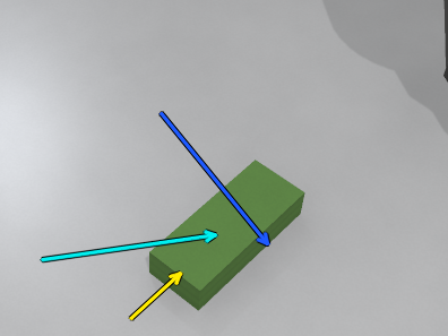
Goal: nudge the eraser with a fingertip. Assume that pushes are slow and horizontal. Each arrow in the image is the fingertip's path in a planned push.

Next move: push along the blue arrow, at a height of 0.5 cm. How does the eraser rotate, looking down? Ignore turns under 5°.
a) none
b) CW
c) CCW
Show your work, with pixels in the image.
The push goes from (161, 113) to (267, 243).
In the image, it goes mostly down.
The center of mass is at (228, 232).
The push's line passes right of the center of mass.
Pushing down, right of the center of mass, turns it clockwise.
Answer: b
